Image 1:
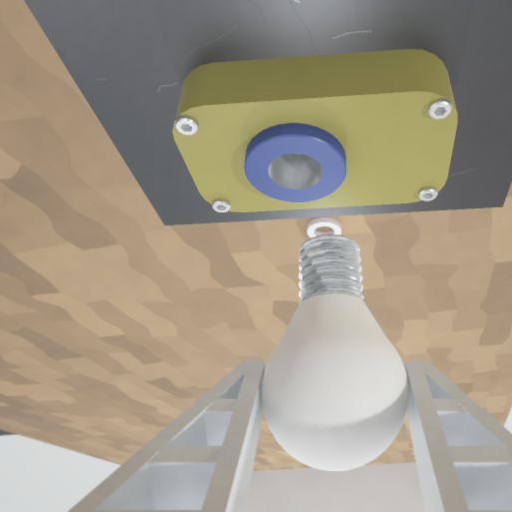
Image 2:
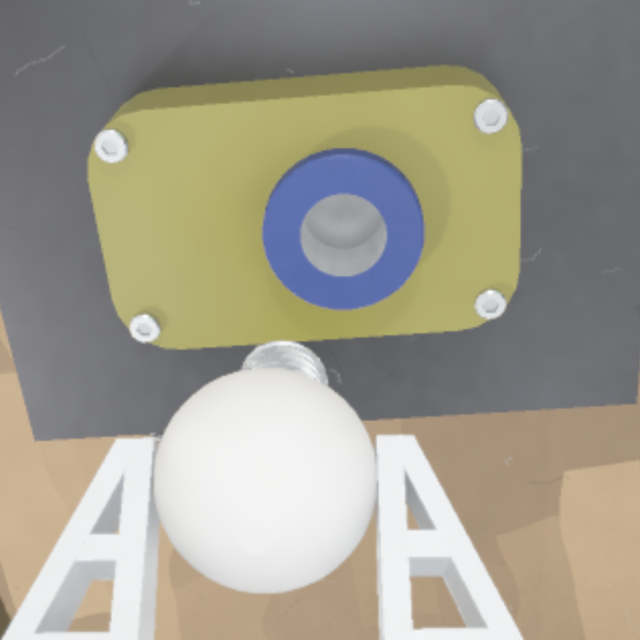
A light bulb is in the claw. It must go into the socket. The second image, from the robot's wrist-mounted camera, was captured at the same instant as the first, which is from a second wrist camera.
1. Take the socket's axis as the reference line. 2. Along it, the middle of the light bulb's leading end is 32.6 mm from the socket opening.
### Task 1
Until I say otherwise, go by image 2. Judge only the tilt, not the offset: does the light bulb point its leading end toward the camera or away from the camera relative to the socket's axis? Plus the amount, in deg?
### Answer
Away, 4 deg
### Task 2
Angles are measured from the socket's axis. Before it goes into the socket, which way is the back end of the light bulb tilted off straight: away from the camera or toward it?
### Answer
The back end is tilted 4° toward the camera.
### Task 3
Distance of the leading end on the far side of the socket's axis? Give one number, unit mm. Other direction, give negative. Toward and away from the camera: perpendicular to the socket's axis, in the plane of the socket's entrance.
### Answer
12.0
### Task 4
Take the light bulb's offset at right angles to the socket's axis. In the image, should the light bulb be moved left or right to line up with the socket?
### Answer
Right
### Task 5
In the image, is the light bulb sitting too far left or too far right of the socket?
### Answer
Left
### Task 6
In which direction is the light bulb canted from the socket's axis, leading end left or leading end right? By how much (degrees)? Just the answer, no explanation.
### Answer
Right, 2 deg
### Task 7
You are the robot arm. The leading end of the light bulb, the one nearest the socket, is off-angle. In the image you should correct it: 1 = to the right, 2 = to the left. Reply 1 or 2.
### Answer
2
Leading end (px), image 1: (329, 247)
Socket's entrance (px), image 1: (295, 172)
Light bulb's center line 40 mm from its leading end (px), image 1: (337, 440)
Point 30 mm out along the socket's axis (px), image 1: (292, 264)
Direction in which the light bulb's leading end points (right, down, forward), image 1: [-0.04, -0.86, 0.51]
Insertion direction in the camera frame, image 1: [-0.02, -0.82, 0.57]
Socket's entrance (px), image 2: (343, 236)
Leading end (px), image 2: (284, 380)
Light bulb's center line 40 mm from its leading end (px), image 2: (259, 517)
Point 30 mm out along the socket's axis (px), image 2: (344, 304)
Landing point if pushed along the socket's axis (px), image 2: (292, 296)
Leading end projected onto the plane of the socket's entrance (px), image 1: (328, 143)
